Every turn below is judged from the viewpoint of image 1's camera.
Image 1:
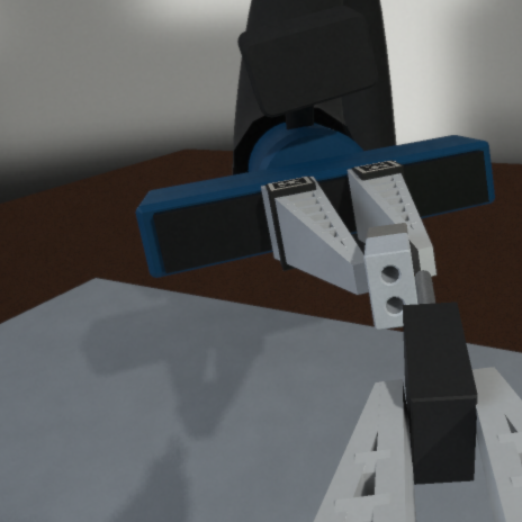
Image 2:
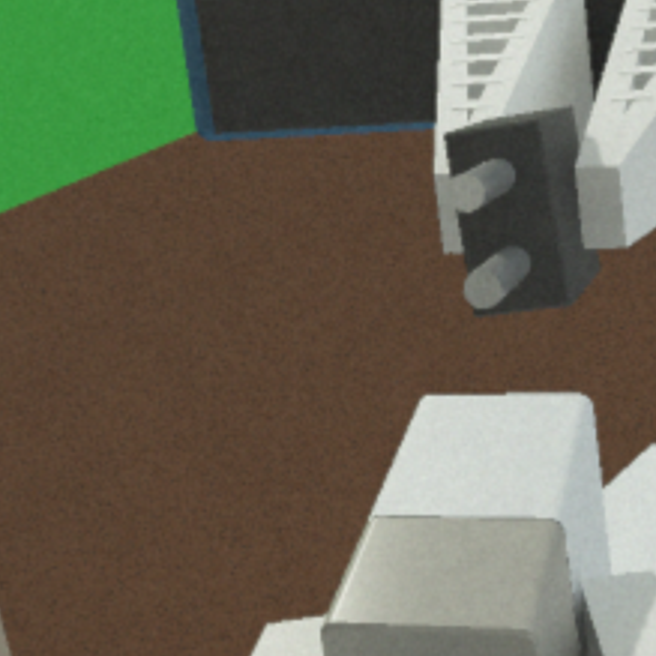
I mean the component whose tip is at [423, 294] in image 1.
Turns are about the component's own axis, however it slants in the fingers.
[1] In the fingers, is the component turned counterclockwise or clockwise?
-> Clockwise
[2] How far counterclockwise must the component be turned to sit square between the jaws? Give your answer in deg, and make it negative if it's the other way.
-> 6
